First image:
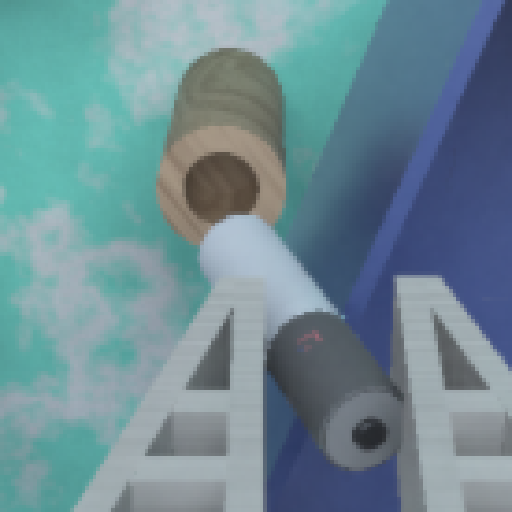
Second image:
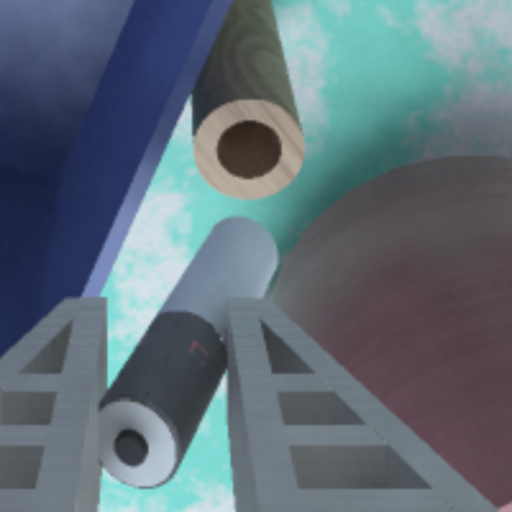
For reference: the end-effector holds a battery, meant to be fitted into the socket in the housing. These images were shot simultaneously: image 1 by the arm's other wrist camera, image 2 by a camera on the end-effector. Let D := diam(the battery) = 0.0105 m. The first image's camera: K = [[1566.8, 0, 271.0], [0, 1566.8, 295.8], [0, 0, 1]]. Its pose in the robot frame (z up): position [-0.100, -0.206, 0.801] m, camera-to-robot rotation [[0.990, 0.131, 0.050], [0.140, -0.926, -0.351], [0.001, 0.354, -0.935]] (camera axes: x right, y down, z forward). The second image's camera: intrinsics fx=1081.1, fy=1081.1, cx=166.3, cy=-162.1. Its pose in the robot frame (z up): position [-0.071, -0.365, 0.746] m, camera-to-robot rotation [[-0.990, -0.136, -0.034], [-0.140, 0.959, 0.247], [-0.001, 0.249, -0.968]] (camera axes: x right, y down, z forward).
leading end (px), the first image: (237, 250)
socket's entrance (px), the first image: (221, 188)
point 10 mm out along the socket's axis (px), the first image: (219, 209)
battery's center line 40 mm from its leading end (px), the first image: (353, 411)
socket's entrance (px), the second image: (249, 149)
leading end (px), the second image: (242, 250)
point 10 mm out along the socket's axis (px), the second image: (253, 183)
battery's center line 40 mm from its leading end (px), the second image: (146, 420)
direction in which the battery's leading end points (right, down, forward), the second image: [0.33, -0.11, 0.94]
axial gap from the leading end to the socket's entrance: 27.2 mm
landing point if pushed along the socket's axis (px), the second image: (231, 149)
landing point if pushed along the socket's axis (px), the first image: (241, 188)
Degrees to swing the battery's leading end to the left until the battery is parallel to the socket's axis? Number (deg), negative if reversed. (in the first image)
-19.7
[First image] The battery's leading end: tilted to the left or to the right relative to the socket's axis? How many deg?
left, 19.7 degrees
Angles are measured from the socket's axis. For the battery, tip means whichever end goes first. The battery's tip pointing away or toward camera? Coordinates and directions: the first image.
toward
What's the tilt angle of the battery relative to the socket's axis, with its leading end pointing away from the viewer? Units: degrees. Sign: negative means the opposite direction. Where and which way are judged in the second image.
10.4
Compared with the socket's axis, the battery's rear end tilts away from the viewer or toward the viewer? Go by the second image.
toward
